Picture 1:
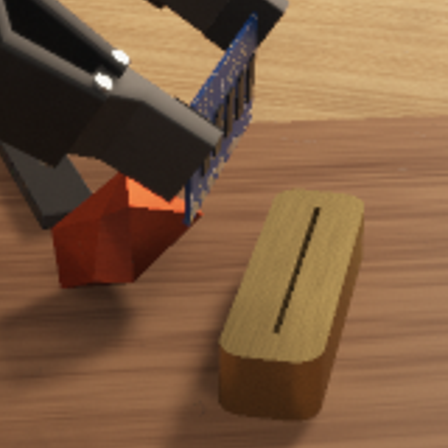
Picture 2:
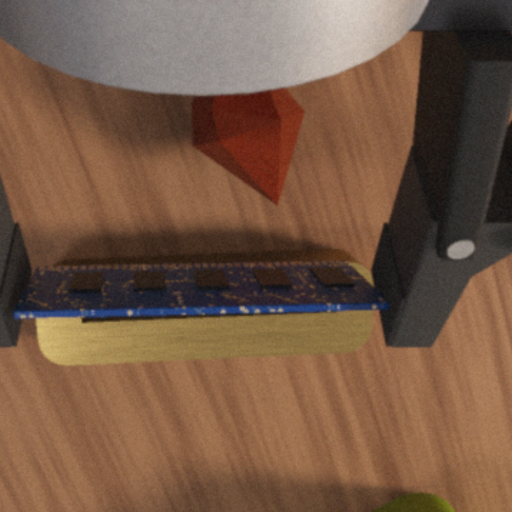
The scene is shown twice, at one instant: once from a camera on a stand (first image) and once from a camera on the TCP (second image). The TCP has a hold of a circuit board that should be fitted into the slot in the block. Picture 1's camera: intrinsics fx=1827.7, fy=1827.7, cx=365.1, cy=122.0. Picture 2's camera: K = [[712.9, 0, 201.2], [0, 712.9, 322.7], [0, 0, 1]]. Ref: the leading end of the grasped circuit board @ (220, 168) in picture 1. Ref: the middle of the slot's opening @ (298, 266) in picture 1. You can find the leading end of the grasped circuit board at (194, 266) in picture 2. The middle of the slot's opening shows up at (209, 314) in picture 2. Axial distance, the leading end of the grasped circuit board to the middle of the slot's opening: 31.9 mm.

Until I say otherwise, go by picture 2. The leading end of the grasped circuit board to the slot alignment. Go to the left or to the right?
right

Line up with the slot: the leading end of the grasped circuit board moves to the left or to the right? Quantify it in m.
0.0055 m right

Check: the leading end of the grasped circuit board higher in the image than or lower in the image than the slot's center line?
higher

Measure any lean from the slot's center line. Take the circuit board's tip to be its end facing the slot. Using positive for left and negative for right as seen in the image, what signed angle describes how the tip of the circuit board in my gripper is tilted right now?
2°

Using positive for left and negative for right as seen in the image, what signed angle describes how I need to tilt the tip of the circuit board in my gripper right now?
-2°

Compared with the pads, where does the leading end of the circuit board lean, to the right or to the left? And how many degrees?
5° left

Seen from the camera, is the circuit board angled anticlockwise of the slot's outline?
No

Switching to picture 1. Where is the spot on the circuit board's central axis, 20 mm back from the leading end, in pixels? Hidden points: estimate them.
(223, 104)

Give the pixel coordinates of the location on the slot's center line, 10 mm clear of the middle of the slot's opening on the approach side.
(299, 236)

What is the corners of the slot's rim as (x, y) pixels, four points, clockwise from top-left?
(314, 208), (320, 209), (279, 331), (273, 330)

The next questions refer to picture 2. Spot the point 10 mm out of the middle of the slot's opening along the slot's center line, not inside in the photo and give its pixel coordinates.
(211, 325)

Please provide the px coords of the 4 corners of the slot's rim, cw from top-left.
(85, 316), (332, 306), (332, 312), (86, 322)

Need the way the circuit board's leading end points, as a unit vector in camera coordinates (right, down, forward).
[-0.08, -0.33, 0.94]

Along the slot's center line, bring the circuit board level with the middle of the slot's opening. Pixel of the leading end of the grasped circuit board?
(191, 240)

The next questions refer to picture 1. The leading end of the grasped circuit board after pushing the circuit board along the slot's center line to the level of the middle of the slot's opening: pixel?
(218, 266)

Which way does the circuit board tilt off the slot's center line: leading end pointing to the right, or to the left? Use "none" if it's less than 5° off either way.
none

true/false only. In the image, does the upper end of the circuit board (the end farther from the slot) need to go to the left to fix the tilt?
true
